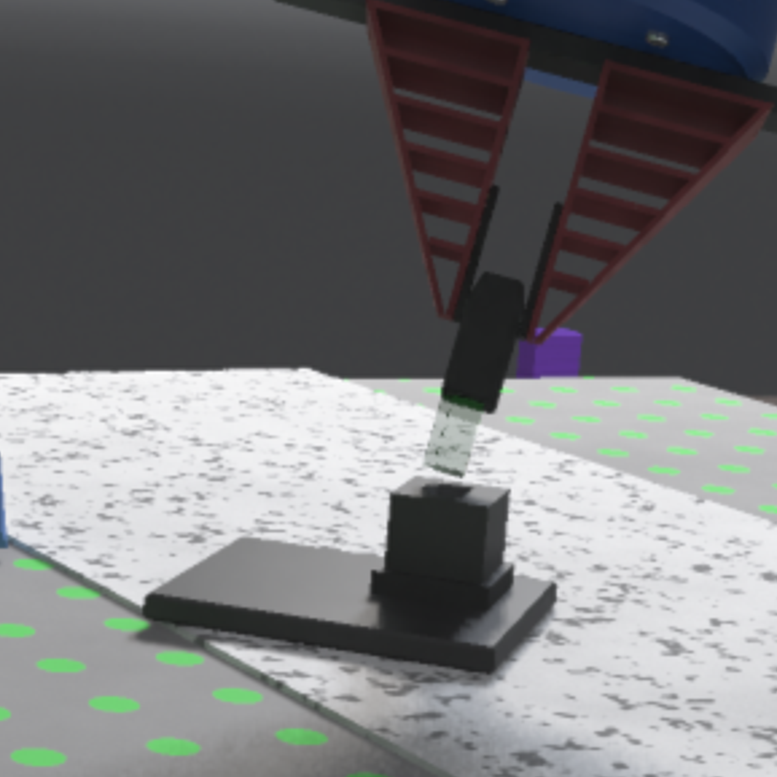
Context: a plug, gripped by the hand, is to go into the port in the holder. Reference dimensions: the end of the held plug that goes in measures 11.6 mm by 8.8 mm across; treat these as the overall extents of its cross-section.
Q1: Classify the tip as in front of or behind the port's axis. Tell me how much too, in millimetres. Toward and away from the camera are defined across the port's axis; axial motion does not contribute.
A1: Unclear from this view: somewhere between 5 mm in front and 7 mm behind. I'd look again from closer, or from another side.
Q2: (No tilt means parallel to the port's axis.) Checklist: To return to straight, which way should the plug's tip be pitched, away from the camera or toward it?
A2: The tip should be pitched 18° away from the camera.
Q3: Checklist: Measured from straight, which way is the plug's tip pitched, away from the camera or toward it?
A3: The tip is pitched 18° toward the camera.
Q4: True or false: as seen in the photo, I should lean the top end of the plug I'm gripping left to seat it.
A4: True
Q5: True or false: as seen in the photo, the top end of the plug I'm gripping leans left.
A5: False
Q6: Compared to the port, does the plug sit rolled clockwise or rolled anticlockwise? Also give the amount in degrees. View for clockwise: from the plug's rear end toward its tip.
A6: 11° anticlockwise
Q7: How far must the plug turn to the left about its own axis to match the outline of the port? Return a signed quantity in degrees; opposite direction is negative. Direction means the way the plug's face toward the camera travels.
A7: 11
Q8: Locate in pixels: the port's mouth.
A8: (451, 490)
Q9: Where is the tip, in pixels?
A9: (448, 471)
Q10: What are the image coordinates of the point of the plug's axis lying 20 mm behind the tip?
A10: (474, 379)
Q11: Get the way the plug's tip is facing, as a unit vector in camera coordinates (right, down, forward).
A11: [-0.29, 0.95, -0.14]
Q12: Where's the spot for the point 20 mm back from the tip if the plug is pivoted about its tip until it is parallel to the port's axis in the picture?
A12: (457, 376)
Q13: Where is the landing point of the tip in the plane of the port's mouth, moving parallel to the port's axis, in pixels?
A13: (447, 486)
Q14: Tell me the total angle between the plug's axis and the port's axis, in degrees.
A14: 21
